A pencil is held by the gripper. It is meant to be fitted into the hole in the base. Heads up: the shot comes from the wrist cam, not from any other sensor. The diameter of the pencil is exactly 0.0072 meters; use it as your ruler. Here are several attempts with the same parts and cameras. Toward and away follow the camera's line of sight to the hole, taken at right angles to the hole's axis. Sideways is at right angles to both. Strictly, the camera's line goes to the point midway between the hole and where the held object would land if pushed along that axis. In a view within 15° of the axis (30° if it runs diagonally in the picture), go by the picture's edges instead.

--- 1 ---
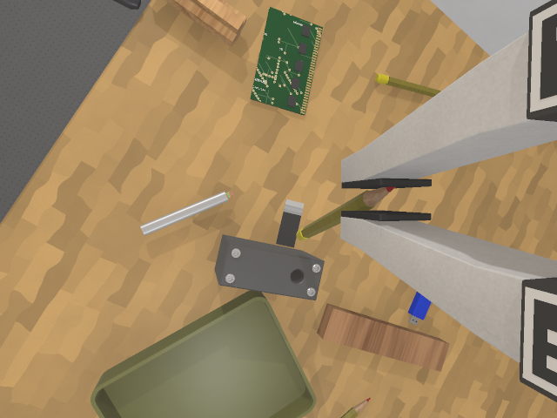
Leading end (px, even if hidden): [301, 235]
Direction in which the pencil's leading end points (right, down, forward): [-0.24, 0.24, 0.94]

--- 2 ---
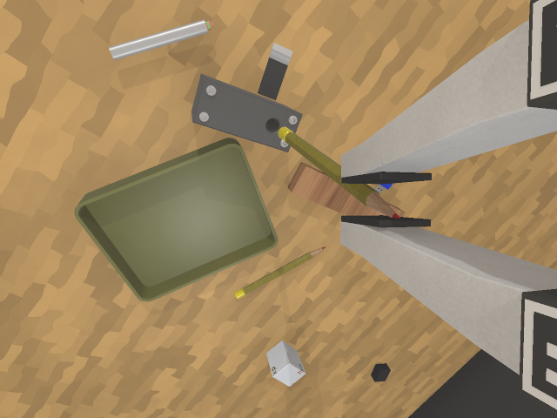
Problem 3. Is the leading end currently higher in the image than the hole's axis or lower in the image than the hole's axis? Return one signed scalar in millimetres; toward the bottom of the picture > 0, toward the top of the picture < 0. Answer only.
0.5
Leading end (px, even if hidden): [282, 132]
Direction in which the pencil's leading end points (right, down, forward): [-0.40, -0.49, 0.77]
